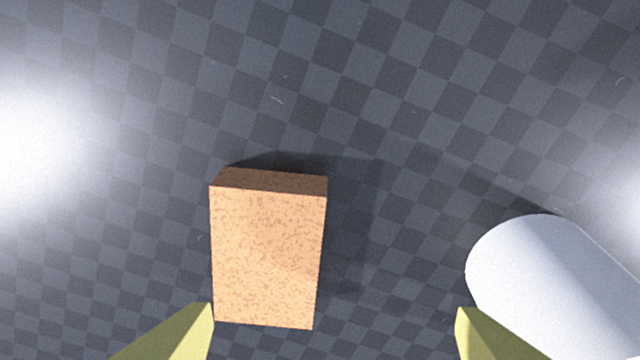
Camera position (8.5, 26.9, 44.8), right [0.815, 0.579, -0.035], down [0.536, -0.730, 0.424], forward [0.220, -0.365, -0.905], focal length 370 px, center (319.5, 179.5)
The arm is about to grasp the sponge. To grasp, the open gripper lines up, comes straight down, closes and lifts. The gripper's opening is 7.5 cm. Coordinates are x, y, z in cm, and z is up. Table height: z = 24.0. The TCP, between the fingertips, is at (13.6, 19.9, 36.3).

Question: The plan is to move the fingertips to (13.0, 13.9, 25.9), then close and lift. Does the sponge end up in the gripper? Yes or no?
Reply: Yes

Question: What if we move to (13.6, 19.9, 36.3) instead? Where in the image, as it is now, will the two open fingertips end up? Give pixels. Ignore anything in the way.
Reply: (212, 312) and (456, 317)

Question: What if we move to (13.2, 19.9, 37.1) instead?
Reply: (190, 328) and (454, 333)

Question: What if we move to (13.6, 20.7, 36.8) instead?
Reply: (219, 309) and (481, 314)
